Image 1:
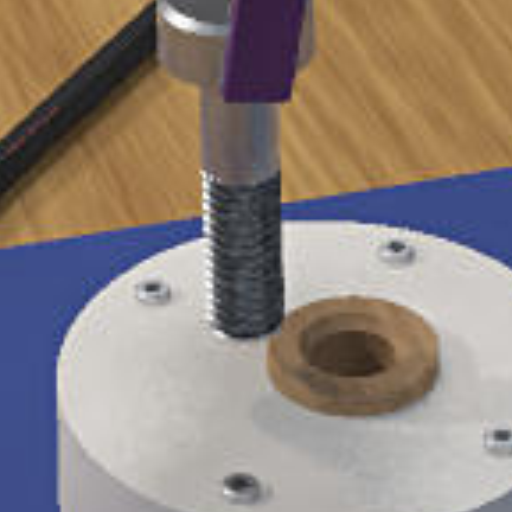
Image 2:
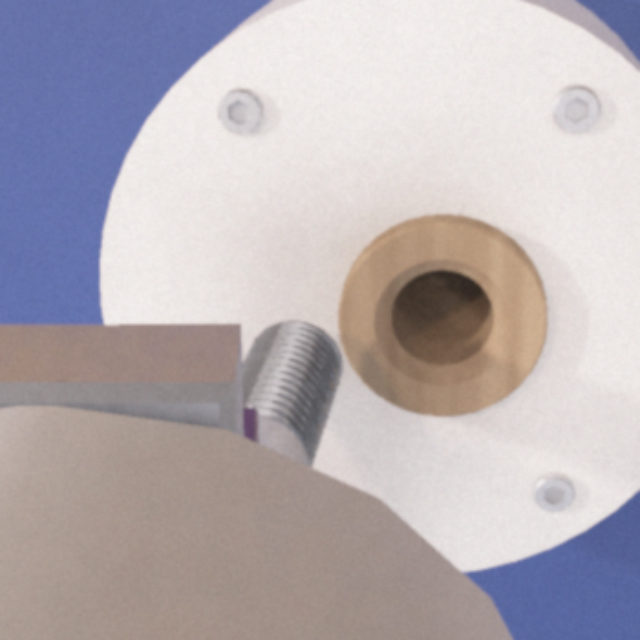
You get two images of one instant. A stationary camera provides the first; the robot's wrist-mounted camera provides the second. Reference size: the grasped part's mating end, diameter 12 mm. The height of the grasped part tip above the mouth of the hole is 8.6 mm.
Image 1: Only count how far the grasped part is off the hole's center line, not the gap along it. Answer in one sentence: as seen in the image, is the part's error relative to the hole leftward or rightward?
Its error is leftward.
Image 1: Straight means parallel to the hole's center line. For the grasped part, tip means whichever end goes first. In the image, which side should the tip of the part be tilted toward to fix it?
Left
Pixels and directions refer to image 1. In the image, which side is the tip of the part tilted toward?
Right
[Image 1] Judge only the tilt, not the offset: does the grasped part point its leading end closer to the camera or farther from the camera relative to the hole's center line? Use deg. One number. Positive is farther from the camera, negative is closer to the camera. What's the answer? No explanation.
0
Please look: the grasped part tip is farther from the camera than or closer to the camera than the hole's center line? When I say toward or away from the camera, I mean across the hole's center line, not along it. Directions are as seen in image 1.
Closer
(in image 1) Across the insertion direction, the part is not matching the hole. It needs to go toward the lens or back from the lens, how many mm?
Back from the lens, 7.0 mm.
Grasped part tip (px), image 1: (246,322)
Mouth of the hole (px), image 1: (353,344)
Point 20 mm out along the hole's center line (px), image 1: (355,232)
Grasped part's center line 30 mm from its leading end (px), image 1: (240,150)
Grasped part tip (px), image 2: (296,363)
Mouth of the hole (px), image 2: (441,324)
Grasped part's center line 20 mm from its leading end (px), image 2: (266,433)
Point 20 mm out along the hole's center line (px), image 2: (437,389)
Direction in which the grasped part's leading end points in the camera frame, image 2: [0.16, -0.39, 0.91]
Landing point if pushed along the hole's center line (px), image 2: (304,336)
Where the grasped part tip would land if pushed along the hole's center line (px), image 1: (246,370)
